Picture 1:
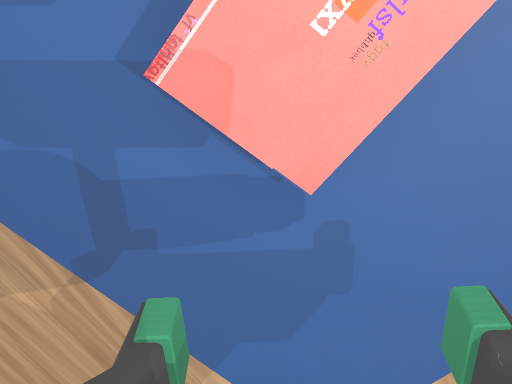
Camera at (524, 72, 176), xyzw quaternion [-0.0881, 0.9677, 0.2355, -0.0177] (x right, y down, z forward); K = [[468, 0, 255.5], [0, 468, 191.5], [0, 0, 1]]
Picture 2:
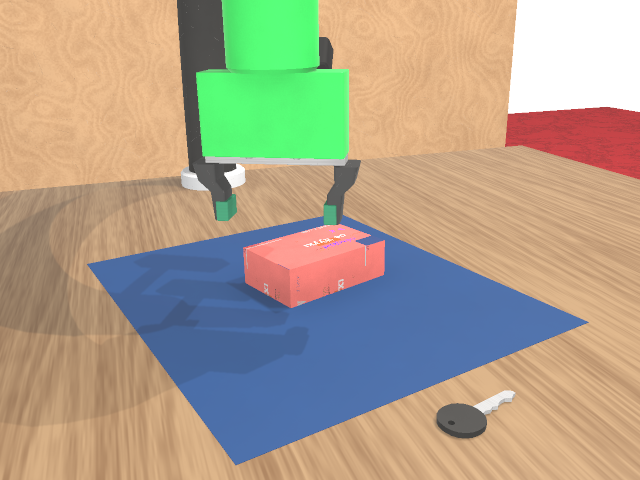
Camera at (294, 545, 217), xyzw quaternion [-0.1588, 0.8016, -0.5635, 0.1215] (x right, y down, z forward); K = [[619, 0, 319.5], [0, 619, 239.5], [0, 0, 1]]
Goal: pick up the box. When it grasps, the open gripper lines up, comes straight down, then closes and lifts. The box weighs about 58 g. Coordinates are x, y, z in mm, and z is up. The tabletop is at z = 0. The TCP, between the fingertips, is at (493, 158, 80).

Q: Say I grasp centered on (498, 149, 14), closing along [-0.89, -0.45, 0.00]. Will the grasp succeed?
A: No.
